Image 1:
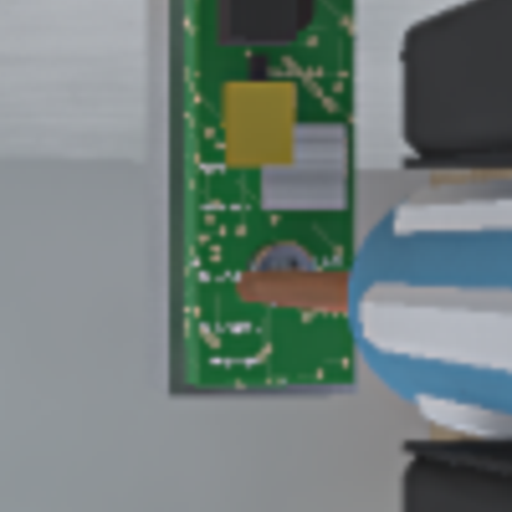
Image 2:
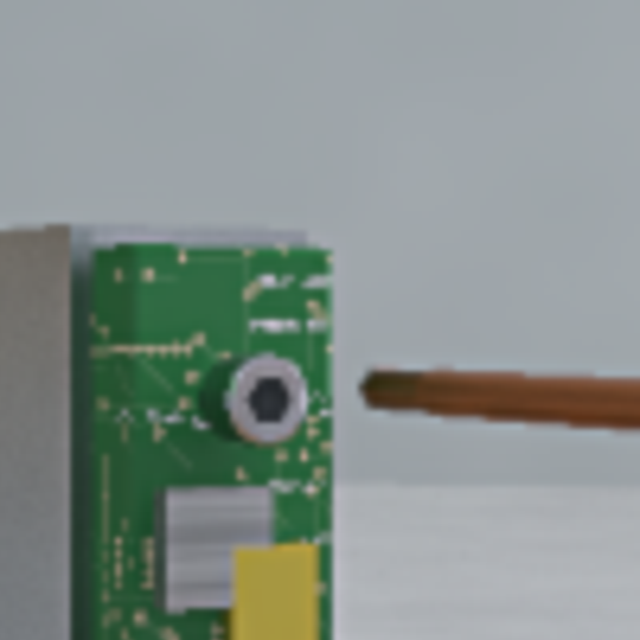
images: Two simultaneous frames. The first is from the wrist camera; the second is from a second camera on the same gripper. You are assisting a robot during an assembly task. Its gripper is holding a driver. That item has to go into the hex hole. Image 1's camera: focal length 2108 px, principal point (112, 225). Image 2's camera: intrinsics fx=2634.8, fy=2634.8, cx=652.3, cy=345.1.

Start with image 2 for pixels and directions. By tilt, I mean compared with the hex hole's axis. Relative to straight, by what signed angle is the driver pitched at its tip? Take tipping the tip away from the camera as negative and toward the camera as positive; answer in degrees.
-2°

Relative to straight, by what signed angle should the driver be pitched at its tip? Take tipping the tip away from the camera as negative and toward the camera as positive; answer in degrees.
+2°

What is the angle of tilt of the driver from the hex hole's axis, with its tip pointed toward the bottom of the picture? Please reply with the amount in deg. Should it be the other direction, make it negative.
-1

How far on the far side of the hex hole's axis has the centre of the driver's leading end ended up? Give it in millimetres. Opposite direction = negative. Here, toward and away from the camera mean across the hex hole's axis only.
5.7

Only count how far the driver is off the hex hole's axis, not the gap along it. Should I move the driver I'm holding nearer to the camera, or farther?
I should move it nearer.

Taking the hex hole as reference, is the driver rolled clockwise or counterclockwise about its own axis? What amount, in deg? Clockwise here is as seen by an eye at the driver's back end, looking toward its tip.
Can't tell exactly from this view: somewhere between 13° clockwise and 23° counterclockwise. A closer look or another angle would help.
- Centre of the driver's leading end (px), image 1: (251, 286)
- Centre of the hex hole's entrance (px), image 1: (285, 275)
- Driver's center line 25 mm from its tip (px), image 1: (305, 289)
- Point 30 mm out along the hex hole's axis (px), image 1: (344, 282)
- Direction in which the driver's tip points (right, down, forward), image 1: [-0.16, 0.01, 0.99]
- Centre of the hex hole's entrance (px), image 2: (270, 400)
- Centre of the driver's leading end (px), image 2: (377, 389)
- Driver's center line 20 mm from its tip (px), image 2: (499, 396)
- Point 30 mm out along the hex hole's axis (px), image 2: (456, 406)
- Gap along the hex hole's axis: 8.5 mm
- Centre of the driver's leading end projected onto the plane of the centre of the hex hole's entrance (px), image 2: (327, 388)
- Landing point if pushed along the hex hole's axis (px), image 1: (238, 283)
